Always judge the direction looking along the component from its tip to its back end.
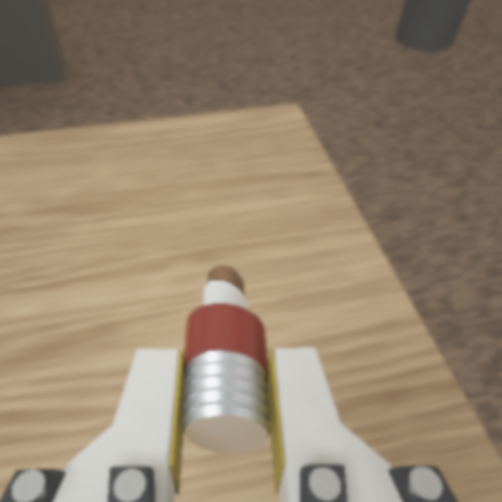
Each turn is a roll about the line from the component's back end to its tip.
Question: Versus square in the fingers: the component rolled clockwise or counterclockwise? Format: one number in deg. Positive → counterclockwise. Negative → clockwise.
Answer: -30
